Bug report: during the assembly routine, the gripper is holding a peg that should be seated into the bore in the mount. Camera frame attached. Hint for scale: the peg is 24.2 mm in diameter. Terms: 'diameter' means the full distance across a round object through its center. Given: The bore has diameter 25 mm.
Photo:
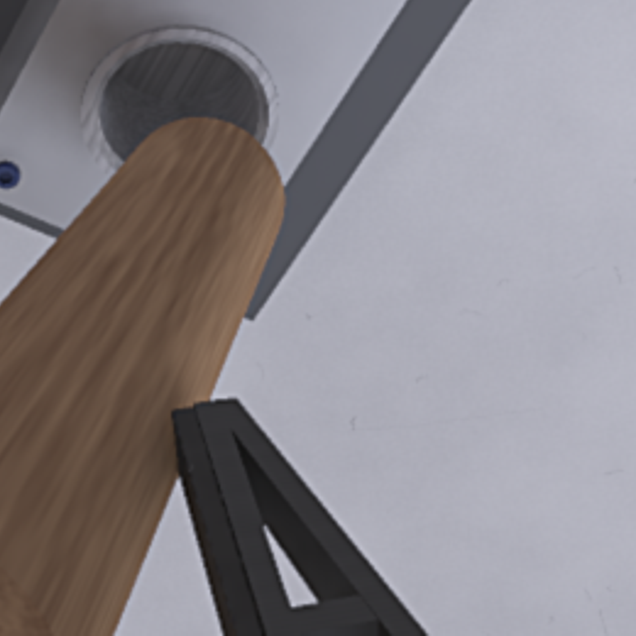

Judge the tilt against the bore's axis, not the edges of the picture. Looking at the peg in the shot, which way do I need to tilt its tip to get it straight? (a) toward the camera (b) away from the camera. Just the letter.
a

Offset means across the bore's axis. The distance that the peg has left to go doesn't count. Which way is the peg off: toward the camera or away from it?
Away from the camera, 5 mm.

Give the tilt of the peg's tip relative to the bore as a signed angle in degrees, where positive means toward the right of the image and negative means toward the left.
+11°

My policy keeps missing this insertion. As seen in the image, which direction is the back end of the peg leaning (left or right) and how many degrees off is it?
Left, 11 degrees

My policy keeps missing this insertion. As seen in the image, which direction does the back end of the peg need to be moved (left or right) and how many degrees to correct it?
Right, 11 degrees

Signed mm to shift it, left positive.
3 mm
